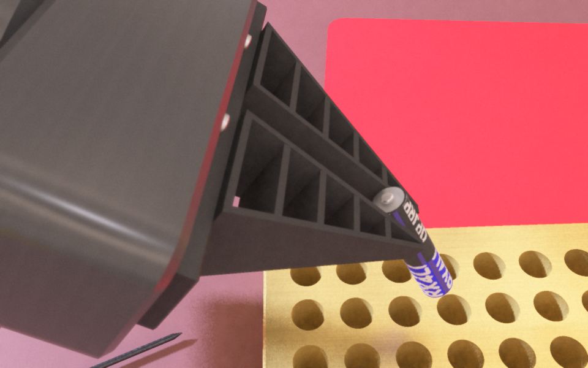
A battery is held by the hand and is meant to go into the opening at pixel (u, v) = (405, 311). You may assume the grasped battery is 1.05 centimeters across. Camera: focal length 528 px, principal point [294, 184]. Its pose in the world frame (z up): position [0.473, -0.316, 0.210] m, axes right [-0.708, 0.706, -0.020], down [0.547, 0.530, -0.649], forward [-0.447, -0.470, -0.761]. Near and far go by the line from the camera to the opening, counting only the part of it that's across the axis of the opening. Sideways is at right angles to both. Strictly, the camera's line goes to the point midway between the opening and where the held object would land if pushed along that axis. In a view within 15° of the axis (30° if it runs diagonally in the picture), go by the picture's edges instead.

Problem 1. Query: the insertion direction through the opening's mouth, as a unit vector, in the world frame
[0.00, 0.00, -1.00]
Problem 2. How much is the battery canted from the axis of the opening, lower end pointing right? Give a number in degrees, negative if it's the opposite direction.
28
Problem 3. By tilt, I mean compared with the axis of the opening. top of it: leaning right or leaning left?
left
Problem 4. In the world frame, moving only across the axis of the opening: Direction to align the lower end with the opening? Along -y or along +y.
-y
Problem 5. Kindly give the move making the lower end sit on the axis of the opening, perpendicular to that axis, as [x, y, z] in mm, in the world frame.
[2.9, -6.6, 0.0]
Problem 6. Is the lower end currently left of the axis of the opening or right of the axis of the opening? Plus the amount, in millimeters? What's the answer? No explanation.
Right, 7 mm
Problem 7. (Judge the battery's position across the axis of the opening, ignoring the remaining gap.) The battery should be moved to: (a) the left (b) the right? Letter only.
a
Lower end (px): [437, 284]
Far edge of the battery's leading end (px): [440, 271]
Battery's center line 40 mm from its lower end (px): [393, 208]
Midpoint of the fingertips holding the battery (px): [414, 231]
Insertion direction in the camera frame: [0.02, 0.65, 0.76]
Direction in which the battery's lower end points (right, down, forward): [0.47, 0.65, 0.59]
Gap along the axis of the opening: 24 mm
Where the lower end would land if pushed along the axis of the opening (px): [424, 317]
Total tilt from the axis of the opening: 28°
